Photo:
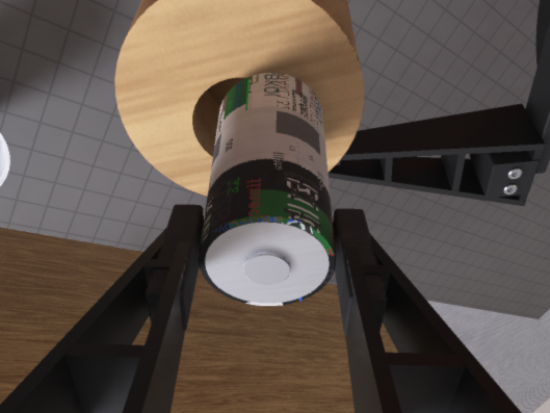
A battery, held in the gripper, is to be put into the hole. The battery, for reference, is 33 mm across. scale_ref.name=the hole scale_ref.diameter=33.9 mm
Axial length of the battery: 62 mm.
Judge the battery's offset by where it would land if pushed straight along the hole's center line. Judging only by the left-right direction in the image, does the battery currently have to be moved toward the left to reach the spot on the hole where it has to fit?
Yes
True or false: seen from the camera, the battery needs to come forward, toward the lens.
False
